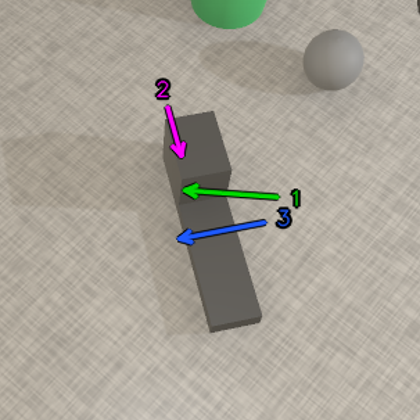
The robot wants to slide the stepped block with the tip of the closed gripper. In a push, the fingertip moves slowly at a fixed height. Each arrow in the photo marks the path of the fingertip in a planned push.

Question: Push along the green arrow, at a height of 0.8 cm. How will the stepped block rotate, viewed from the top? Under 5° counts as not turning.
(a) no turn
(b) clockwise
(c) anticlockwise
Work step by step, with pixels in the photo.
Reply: The push goes from (277, 197) to (185, 190).
In the photo, it goes mostly left.
The center of mass is at (203, 196). Projected to the push's height, it's at (202, 203).
The push's line passes above the center of mass.
Pushing left, above the center of mass, turns it counterclockwise.
Answer: c
